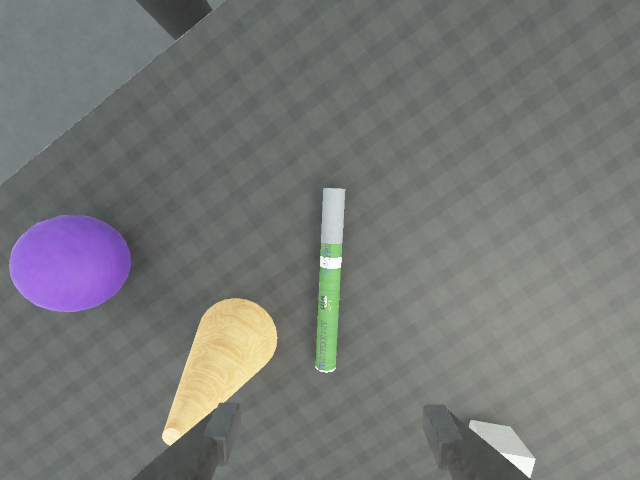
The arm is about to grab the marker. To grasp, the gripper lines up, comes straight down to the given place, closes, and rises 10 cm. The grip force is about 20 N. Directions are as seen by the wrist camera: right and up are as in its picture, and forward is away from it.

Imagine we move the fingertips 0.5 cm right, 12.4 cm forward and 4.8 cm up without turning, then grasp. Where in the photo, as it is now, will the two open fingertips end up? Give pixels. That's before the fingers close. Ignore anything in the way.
[289, 254] and [374, 254]

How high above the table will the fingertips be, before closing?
2.2 cm

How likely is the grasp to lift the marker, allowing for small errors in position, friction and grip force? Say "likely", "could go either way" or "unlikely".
unlikely
